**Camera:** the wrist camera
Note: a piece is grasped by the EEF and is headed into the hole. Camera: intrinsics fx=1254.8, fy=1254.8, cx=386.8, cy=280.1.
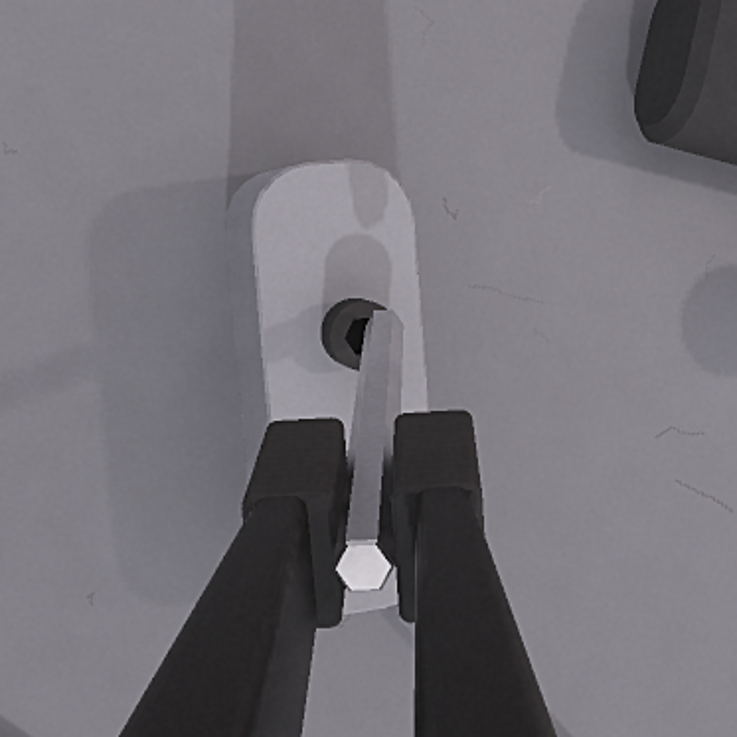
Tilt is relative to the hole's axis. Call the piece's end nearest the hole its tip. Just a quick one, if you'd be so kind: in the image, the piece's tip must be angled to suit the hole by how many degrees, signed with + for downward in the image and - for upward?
+11°

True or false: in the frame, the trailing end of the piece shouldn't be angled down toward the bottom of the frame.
True

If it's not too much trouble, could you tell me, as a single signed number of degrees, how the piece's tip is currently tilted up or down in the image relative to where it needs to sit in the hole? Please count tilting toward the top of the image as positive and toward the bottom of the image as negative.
+11°

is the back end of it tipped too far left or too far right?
left

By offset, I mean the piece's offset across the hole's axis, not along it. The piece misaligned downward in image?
No

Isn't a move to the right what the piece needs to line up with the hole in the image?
No
